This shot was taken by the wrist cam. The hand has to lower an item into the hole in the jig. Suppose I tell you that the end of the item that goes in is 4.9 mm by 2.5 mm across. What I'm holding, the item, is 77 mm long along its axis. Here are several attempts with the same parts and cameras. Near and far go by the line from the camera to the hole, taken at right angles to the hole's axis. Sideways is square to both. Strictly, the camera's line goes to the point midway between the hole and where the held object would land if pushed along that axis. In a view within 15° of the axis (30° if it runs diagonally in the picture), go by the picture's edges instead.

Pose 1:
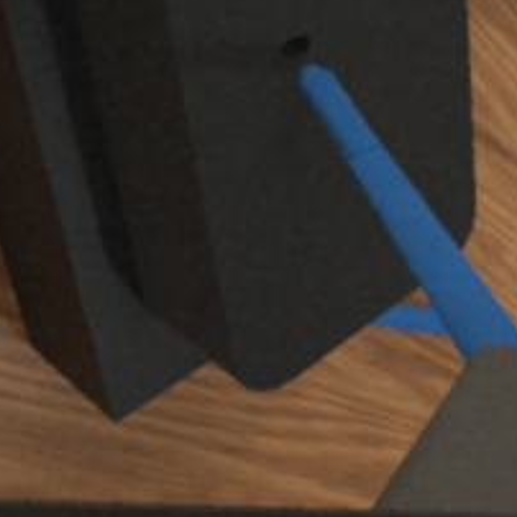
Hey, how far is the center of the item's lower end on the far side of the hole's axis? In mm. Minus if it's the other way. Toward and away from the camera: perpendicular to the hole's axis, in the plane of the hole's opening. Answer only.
1.9
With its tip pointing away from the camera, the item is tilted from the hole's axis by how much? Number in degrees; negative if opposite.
0
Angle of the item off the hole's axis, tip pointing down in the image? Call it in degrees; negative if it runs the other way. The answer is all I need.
-25
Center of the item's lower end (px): [308, 69]
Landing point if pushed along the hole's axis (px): [299, 65]

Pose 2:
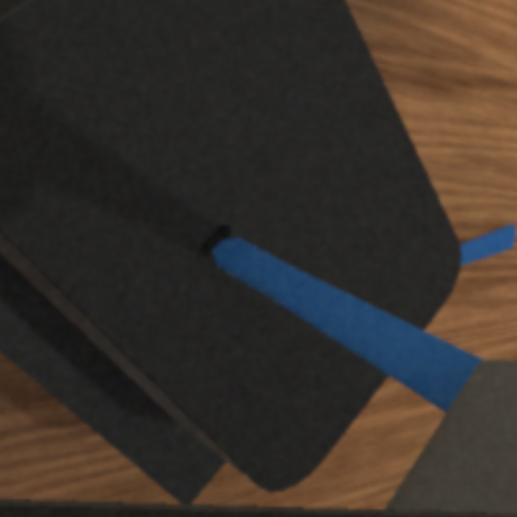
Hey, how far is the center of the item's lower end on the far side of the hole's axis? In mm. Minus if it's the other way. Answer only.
1.1
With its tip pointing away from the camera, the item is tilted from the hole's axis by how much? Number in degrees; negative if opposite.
2
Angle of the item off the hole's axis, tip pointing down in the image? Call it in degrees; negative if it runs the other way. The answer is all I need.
1
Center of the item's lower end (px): [219, 247]
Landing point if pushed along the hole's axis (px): [218, 246]

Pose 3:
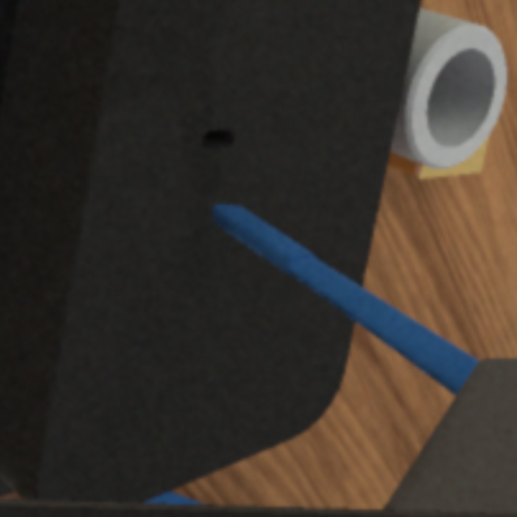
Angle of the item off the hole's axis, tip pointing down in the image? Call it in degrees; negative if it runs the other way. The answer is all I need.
-4
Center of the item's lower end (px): [218, 208]
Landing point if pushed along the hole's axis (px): [207, 202]

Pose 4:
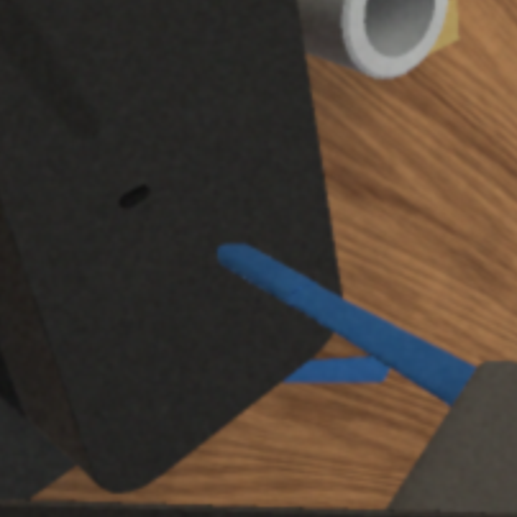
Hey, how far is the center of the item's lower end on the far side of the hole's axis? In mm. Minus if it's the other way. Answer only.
-0.1
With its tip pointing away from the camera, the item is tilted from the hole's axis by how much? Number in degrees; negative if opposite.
3
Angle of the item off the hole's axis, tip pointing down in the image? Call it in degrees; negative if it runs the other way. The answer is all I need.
0
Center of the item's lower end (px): [224, 248]
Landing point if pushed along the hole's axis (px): [134, 196]

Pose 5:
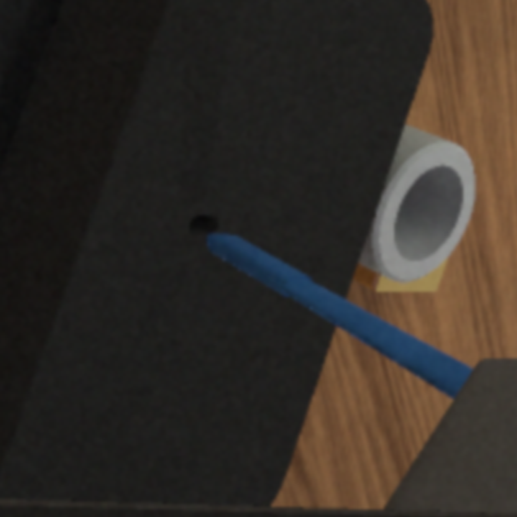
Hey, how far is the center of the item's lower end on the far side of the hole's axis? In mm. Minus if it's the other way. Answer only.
-2.4
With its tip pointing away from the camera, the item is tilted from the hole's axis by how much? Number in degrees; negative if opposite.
0
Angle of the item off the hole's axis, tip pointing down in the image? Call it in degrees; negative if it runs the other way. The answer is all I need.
0
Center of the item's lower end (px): [213, 237]
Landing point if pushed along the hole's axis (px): [189, 224]

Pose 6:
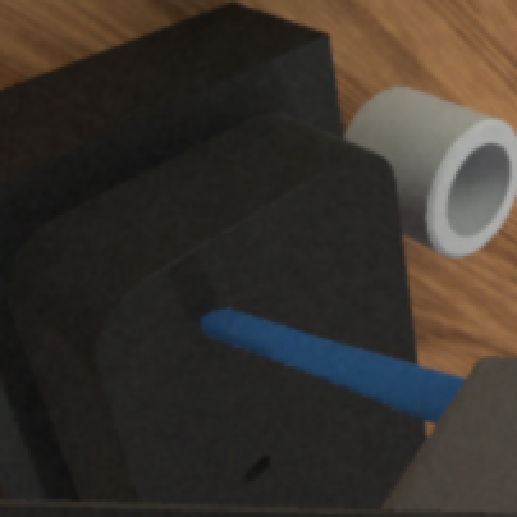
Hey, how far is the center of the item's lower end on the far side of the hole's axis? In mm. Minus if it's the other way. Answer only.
-31.3
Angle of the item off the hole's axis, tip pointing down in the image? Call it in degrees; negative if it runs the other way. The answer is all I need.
8
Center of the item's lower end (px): [207, 318]
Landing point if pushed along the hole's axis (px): [206, 317]

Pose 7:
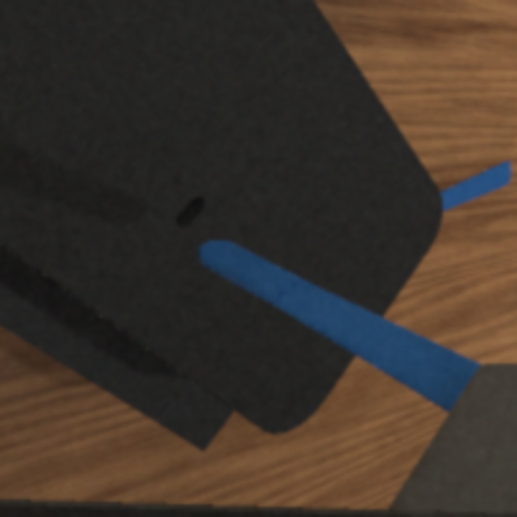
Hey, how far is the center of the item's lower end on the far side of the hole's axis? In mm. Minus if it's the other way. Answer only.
-2.3
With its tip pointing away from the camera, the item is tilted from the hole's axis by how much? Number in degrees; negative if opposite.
0
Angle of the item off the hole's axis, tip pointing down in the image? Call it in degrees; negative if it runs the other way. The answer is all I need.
1
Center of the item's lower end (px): [205, 247]
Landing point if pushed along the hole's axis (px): [167, 225]

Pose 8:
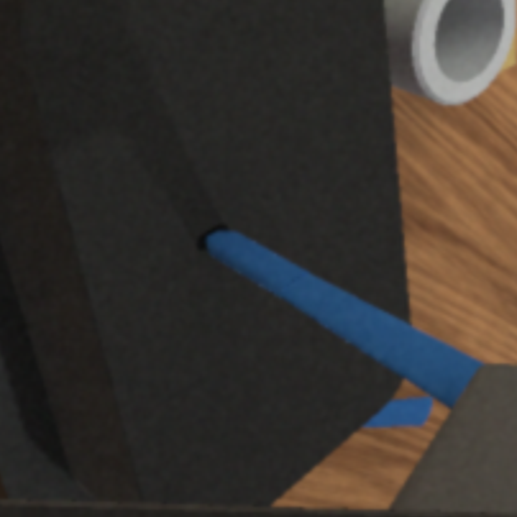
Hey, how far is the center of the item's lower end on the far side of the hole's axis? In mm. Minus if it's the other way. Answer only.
0.0
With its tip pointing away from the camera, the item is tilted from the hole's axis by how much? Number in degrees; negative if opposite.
0
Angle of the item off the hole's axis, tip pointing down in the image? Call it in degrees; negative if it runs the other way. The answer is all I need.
0
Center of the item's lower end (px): [213, 237]
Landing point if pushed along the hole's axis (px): [212, 237]
